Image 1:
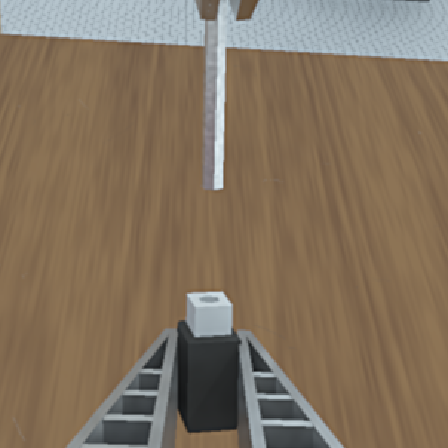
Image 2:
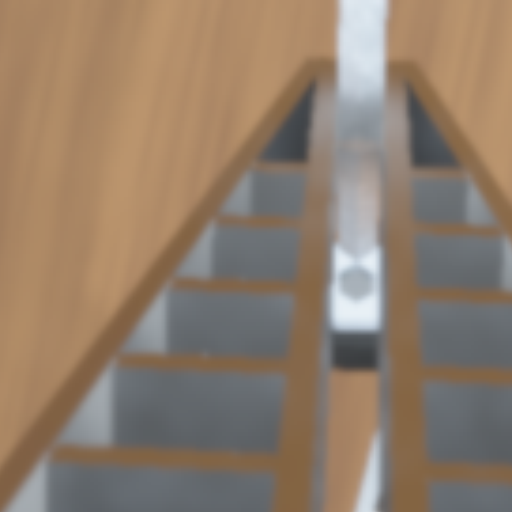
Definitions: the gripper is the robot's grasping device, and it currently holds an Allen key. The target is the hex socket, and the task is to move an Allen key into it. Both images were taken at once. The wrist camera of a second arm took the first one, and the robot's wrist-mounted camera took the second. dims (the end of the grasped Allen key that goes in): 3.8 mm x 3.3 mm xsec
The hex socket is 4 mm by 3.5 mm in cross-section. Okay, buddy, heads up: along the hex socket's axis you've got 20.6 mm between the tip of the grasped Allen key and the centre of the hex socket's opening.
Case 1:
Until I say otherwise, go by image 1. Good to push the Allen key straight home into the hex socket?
Yes. It's lined up and straight, so guide it straight in.
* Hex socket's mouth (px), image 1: x=209, y=299
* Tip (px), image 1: x=211, y=188
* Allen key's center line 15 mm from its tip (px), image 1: x=213, y=103
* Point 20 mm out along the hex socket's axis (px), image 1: x=211, y=191
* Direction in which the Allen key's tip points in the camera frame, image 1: [0.00, 0.98, 0.22]
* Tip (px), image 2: x=357, y=241
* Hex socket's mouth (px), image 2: x=356, y=282
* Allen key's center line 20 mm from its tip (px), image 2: x=358, y=191
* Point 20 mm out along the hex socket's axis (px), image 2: x=356, y=241
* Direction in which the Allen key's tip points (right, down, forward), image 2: [0.05, 0.43, 0.90]
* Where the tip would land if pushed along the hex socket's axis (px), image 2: x=356, y=283
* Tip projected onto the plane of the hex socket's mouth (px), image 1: x=209, y=299
